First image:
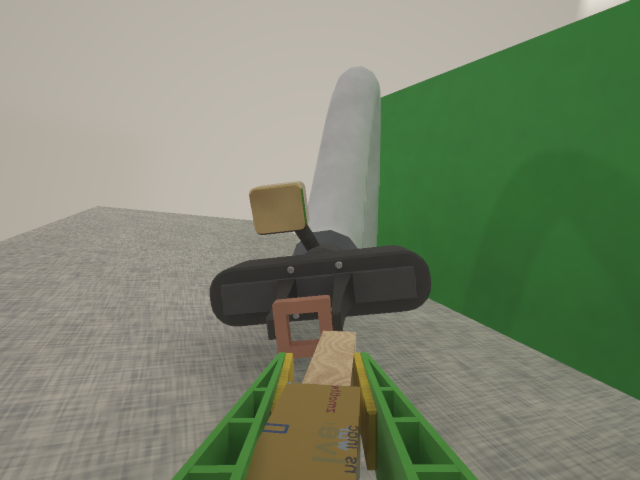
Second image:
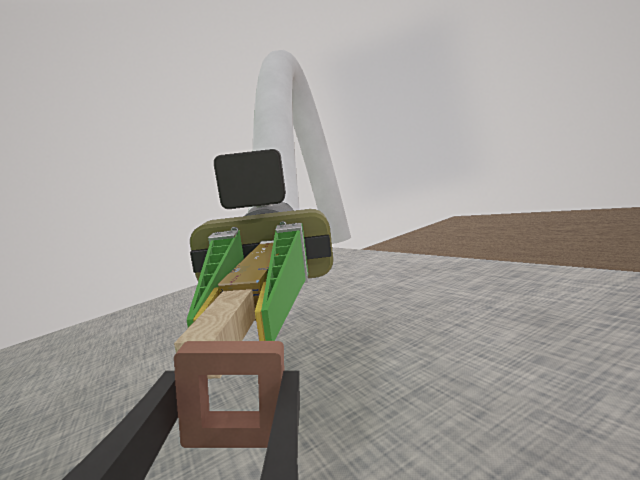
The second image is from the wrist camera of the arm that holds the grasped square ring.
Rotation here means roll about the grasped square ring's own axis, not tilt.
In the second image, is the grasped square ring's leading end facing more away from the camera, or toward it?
away
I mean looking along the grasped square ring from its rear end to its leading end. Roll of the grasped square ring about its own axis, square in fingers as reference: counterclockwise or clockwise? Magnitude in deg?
0 deg
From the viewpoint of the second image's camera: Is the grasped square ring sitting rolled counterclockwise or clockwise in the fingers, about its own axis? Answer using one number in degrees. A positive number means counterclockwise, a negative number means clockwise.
0
